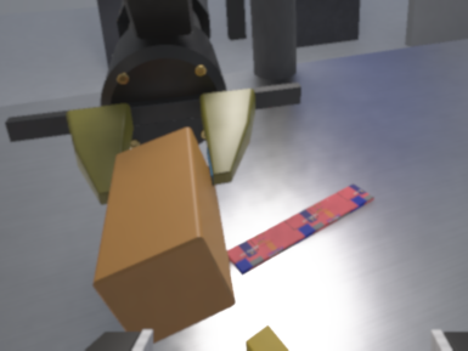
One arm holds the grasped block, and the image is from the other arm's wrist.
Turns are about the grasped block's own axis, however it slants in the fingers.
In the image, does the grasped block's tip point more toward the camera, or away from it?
Toward
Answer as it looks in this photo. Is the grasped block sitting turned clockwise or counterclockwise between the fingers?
Counterclockwise
